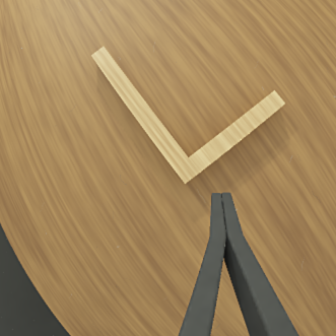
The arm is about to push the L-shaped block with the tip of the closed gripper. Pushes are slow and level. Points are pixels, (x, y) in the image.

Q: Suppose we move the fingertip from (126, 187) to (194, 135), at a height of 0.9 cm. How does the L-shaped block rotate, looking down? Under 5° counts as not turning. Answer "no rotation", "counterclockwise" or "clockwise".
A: counterclockwise
